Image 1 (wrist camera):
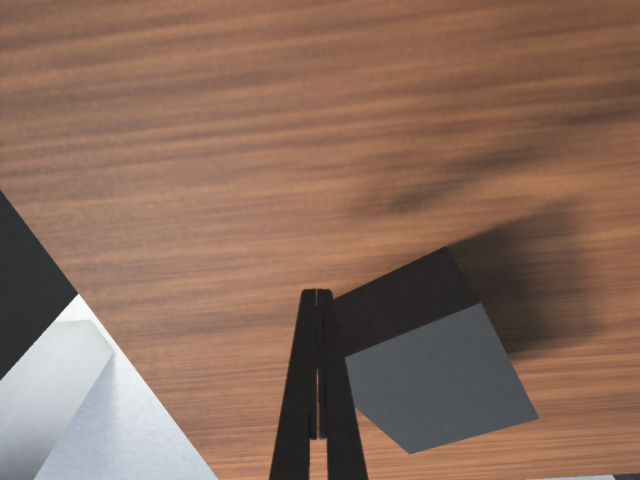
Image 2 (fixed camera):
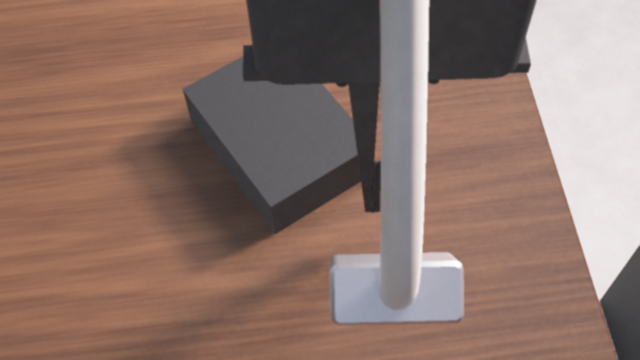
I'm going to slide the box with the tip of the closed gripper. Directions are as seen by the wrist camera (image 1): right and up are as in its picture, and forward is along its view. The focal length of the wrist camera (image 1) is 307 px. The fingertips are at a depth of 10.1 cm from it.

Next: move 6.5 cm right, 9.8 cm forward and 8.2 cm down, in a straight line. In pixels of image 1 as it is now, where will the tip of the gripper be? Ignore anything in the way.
(419, 394)

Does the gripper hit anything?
Yes

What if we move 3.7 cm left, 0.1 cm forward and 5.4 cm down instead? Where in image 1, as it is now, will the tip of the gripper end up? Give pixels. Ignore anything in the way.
(204, 455)
